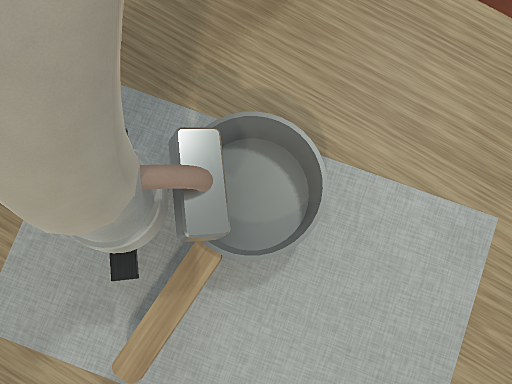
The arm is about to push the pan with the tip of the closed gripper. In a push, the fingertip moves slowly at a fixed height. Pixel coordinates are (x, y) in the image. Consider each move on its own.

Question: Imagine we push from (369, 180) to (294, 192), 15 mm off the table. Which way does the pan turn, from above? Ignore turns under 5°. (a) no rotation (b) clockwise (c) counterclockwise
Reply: a

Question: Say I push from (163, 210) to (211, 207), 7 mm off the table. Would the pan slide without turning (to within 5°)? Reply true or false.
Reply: true

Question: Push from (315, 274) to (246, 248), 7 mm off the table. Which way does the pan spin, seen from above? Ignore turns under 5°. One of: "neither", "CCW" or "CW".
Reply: CW

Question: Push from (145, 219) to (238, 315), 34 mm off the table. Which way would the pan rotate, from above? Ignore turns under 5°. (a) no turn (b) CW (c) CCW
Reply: c

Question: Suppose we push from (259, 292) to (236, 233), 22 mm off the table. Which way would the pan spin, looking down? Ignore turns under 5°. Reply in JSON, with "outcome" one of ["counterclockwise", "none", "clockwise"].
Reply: {"outcome": "clockwise"}

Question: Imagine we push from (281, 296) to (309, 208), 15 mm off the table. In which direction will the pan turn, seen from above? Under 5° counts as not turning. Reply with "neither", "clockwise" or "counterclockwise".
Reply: counterclockwise

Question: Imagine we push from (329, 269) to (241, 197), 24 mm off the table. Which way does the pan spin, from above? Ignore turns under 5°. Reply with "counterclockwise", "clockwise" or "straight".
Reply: straight

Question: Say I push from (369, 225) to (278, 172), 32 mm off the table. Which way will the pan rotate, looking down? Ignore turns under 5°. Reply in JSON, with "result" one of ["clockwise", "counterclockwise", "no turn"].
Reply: {"result": "counterclockwise"}
